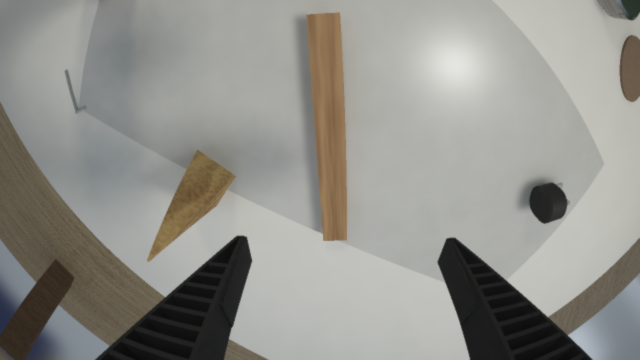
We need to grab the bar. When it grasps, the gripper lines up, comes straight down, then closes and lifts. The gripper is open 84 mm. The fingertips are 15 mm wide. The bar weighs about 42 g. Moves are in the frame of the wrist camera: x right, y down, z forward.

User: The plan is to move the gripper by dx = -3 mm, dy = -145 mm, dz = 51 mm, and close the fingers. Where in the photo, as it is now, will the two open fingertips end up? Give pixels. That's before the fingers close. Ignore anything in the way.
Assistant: (272, 17) and (391, 19)

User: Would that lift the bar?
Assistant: Yes.

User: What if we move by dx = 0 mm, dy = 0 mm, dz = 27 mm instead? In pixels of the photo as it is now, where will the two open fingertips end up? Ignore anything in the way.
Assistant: (263, 235) and (420, 237)

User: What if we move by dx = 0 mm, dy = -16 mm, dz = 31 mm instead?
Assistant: (264, 206) and (418, 208)
